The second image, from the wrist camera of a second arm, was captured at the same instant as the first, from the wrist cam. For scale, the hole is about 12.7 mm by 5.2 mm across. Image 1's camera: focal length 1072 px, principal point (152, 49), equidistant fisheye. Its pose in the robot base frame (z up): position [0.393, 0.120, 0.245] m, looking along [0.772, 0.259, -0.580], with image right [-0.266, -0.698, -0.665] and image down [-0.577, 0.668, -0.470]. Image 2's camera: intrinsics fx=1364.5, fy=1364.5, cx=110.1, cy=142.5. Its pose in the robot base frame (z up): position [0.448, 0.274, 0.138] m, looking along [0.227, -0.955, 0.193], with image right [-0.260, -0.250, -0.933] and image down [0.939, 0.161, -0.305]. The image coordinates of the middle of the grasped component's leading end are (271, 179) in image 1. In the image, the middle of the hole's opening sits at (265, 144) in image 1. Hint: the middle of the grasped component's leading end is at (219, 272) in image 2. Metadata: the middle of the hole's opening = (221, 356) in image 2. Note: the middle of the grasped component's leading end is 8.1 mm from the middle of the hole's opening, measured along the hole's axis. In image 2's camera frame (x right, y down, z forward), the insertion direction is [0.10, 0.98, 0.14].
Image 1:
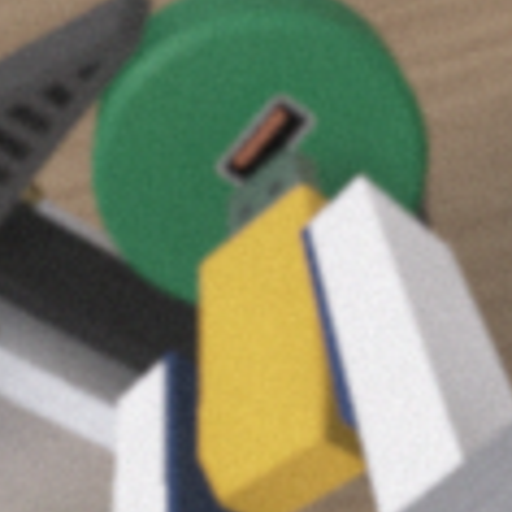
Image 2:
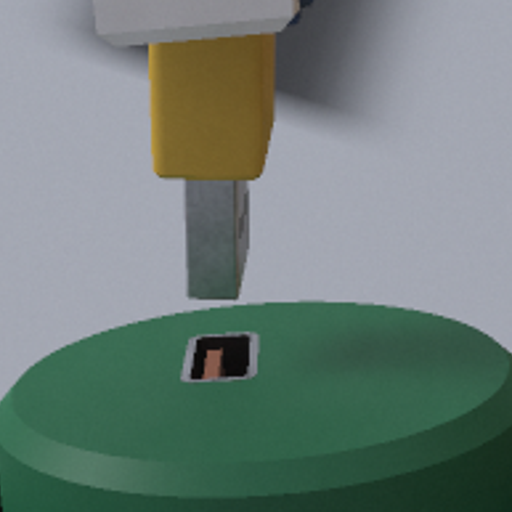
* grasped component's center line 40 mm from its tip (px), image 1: (289, 429)
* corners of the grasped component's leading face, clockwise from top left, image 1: (226, 197), (291, 142), (316, 161), (251, 215)
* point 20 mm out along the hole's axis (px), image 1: (281, 219)
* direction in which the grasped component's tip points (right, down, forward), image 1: [0.04, -0.53, 0.85]
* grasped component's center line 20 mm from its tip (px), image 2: (215, 59)
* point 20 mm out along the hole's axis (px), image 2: (200, 142)
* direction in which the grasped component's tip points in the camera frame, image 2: [0.04, 0.95, 0.32]
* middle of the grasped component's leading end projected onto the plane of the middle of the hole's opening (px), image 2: (227, 358)
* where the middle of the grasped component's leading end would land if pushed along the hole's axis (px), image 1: (265, 151)
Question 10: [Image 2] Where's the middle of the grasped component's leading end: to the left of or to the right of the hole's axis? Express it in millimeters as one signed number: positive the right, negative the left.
1
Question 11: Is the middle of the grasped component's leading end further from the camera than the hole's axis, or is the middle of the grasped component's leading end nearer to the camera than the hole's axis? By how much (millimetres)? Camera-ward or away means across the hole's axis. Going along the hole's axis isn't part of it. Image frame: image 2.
nearer, 1 mm
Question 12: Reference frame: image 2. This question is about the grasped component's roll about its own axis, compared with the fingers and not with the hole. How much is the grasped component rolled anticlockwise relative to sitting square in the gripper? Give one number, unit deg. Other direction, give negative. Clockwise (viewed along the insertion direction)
0
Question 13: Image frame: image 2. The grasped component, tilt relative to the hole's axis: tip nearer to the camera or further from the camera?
further
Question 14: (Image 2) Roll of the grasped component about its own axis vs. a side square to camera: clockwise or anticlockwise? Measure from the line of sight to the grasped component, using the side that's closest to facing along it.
clockwise
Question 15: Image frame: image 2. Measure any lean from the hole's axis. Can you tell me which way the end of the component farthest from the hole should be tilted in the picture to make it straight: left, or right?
Left
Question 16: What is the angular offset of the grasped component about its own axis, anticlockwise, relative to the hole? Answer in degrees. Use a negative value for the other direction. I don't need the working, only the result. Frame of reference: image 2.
-4
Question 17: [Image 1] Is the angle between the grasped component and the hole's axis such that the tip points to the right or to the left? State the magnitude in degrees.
right, 5°
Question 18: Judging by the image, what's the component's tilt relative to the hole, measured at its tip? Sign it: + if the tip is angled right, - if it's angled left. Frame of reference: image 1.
5°
